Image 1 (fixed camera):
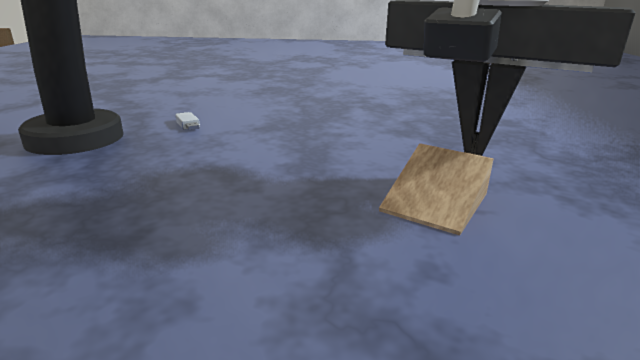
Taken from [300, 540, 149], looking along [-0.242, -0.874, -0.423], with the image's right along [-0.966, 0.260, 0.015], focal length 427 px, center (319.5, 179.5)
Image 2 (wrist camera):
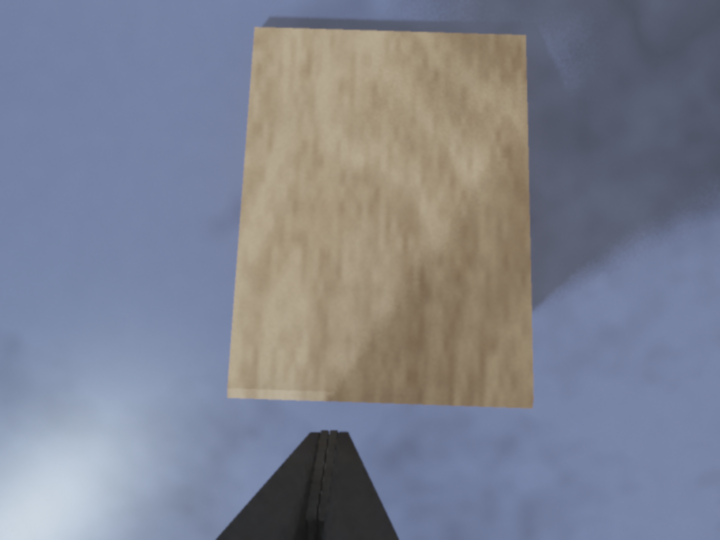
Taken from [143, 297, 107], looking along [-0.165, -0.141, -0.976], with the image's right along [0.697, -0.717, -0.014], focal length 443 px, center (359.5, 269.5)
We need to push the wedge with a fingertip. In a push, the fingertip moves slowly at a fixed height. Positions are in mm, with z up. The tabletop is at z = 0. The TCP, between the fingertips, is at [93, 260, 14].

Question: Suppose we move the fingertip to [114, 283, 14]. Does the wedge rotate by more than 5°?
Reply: Yes.
